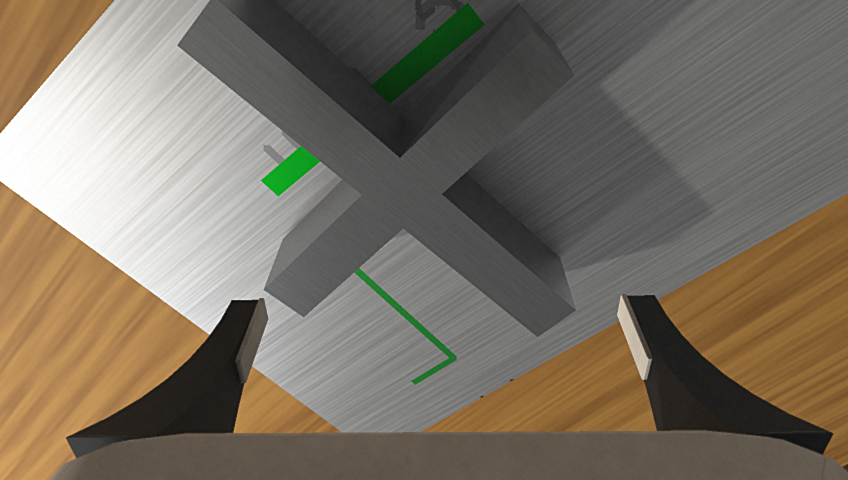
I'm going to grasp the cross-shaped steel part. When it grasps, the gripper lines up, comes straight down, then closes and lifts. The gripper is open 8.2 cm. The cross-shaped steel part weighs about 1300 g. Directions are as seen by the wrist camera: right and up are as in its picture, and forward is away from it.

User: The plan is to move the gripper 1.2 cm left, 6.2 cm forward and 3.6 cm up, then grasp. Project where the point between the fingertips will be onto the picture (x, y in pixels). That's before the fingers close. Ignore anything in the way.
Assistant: [400, 177]

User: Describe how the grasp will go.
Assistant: It's held firmly, and lifts cleanly.

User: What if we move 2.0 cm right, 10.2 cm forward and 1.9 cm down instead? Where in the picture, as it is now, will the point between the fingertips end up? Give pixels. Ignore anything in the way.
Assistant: [483, 325]

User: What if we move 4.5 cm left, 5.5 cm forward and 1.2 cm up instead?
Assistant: [296, 250]

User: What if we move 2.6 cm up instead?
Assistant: [441, 194]

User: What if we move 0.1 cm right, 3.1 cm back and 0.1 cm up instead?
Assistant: [449, 321]

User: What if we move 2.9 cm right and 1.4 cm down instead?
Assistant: [564, 364]

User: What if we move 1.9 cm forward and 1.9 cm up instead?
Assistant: [439, 227]

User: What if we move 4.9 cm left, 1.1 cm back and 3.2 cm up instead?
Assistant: [213, 163]
